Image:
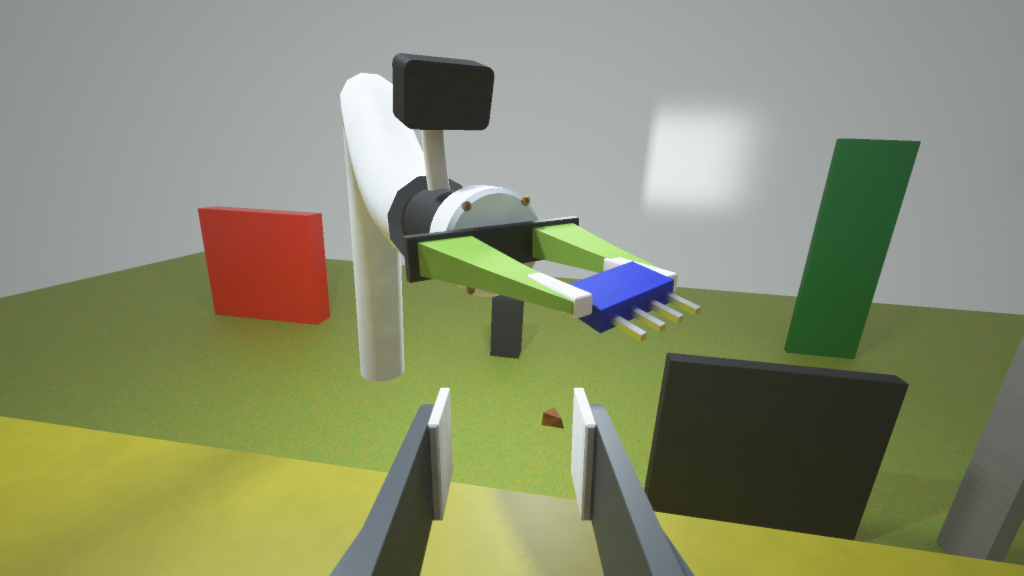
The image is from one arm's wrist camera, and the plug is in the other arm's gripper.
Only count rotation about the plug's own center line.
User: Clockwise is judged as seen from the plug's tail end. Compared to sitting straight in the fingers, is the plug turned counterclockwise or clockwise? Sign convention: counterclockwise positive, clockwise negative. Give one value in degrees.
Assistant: -8
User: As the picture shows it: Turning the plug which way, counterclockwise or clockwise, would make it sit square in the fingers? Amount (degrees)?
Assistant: clockwise, 8°
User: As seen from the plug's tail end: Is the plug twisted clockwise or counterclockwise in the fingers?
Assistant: clockwise
